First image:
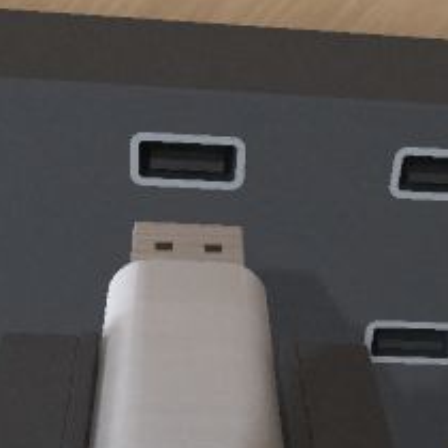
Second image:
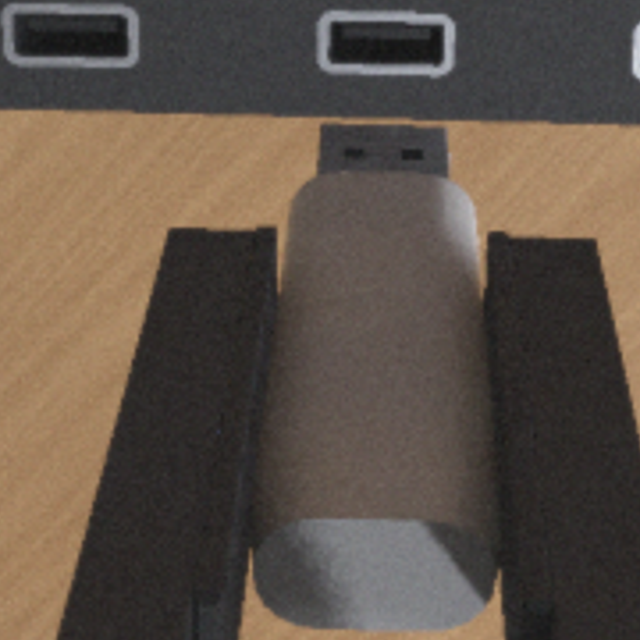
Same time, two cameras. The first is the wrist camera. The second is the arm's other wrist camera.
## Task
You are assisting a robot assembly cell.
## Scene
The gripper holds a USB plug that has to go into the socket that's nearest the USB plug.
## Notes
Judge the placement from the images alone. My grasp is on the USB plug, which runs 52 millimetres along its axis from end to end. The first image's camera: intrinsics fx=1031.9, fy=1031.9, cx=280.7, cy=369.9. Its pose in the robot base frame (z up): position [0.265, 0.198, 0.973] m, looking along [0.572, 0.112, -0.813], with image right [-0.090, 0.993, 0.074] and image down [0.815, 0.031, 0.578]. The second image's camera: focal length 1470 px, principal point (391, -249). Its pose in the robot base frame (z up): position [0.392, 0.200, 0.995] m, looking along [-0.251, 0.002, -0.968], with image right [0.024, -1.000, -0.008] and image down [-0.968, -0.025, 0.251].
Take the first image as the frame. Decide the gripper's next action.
It's lined up and straight, so push it straight in.
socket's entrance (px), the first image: (187, 161)
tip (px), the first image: (187, 240)
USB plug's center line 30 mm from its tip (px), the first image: (187, 400)
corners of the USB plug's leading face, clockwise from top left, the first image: (134, 220), (242, 225), (239, 260), (134, 256)
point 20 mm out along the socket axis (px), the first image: (187, 233)
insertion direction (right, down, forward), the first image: [-0.07, -0.58, 0.81]
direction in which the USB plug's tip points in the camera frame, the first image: [-0.07, -0.58, 0.81]
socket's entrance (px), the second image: (386, 43)
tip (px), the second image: (383, 144)
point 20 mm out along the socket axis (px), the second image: (383, 135)
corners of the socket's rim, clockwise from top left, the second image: (328, 20), (444, 23), (443, 66), (327, 63)
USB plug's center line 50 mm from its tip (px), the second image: (374, 555)
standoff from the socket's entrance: 21.7 mm
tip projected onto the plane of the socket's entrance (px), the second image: (386, 43)
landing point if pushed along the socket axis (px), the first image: (187, 161)
